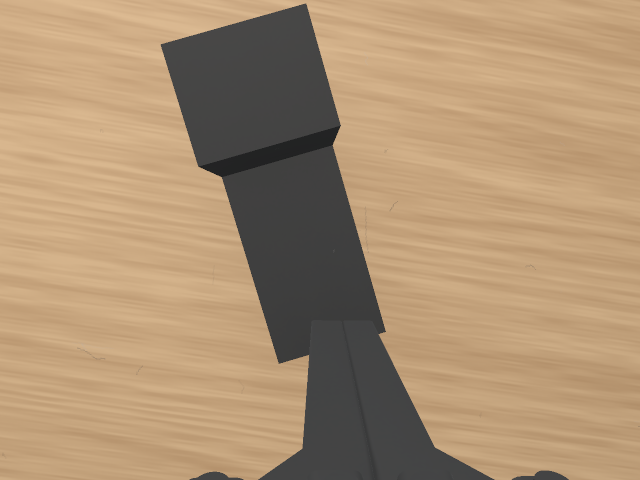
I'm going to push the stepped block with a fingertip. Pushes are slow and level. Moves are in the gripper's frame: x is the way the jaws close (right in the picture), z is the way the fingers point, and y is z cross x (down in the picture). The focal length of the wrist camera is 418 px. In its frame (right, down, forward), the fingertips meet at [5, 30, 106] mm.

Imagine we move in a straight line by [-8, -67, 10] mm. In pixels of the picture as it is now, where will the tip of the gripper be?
[312, 86]

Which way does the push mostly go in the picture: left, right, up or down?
up

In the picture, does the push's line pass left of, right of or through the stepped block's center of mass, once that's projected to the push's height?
Right of it

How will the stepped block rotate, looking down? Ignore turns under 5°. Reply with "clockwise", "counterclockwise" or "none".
counterclockwise
